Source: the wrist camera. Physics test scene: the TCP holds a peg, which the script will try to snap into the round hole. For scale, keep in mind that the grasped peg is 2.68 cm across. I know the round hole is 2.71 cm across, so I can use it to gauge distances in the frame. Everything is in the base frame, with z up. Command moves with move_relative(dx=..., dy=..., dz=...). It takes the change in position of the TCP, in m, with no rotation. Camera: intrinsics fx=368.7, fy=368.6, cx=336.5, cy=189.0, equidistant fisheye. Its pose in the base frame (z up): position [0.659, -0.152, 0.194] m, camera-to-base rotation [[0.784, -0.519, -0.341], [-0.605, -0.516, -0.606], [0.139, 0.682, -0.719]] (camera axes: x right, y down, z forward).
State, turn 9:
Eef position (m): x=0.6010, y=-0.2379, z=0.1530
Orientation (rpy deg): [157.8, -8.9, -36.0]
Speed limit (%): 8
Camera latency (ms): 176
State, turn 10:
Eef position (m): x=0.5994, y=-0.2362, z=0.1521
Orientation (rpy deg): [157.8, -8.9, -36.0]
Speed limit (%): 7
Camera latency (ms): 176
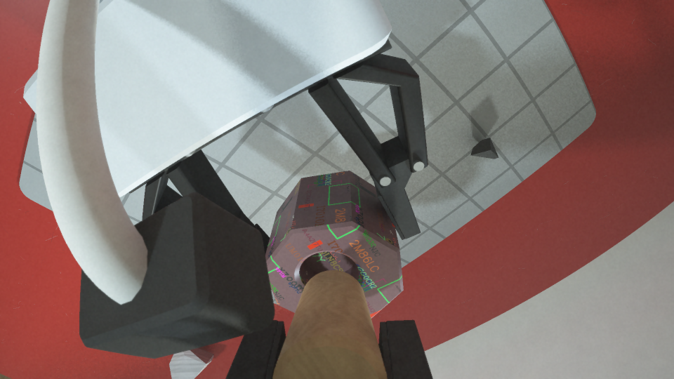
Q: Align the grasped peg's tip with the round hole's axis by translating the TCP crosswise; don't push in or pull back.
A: move_relative(dx=-0.0003, dy=0.0028, dz=-0.0008)
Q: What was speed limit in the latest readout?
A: 7%
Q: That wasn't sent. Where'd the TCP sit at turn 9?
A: x=0.6010, y=-0.2379, z=0.1530
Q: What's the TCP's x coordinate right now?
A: 0.5994 m
